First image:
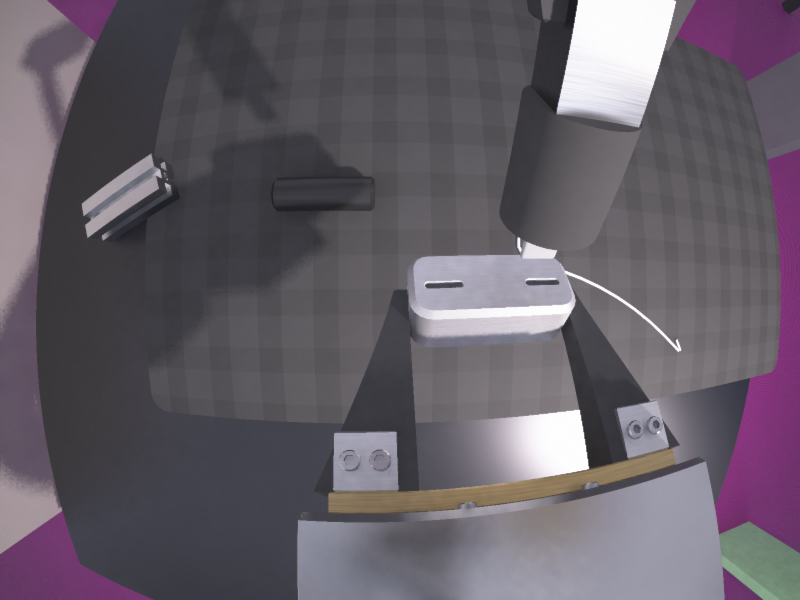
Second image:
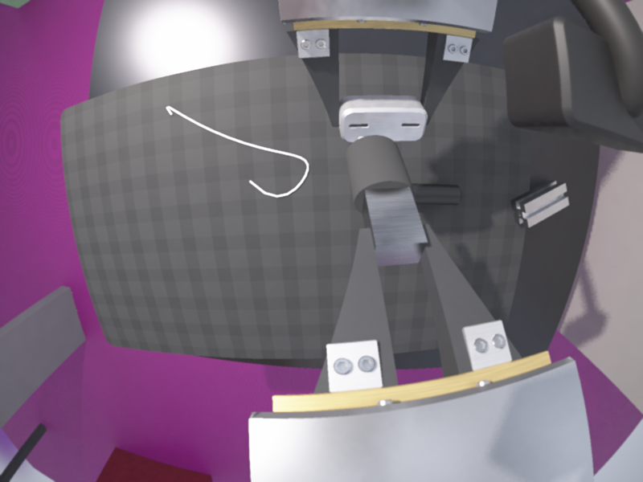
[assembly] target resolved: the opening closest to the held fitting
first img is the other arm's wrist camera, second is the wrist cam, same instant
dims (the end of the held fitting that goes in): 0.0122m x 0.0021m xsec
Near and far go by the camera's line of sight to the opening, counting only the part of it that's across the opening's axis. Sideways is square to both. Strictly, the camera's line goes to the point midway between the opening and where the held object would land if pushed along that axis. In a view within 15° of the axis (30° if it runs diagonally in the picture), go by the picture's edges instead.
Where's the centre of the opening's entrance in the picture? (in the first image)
(542, 281)
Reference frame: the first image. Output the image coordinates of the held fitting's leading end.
(537, 256)
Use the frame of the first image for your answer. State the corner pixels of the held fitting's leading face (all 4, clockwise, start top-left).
(520, 254), (551, 254), (553, 258), (521, 258)
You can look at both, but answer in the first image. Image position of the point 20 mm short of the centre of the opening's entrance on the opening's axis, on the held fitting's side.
(560, 238)
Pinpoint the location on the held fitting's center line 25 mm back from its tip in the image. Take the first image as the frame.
(558, 193)
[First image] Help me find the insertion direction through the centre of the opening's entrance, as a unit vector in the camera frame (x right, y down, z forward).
[0.01, 0.61, 0.79]
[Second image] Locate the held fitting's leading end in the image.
(367, 137)
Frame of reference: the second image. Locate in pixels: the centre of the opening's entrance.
(359, 125)
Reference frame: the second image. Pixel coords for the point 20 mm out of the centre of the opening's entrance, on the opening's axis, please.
(364, 144)
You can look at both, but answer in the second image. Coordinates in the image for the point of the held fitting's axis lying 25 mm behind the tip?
(375, 164)
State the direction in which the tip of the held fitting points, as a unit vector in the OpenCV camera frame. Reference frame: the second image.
[-0.06, -0.82, 0.57]
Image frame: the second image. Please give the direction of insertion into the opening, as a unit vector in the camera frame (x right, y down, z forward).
[-0.06, -0.82, 0.57]
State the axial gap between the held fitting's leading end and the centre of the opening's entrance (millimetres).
9.5
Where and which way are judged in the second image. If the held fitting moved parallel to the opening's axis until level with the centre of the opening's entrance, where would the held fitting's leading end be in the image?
(365, 129)
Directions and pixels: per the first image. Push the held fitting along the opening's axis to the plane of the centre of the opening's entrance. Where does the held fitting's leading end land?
(529, 275)
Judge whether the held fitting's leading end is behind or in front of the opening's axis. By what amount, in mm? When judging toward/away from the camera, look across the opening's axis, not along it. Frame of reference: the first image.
0.1 mm behind
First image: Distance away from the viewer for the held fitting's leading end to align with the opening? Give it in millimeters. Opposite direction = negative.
-0.1
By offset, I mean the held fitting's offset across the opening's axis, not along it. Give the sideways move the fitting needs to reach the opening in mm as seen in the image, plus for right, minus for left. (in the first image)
+4.9 mm
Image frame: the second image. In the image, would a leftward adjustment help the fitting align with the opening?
Yes
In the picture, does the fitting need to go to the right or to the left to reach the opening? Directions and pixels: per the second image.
It needs to go to the left.
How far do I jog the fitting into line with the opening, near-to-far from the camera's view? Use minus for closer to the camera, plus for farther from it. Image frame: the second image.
-3.7 mm
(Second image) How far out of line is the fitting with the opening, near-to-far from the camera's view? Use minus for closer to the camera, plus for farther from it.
+3.7 mm
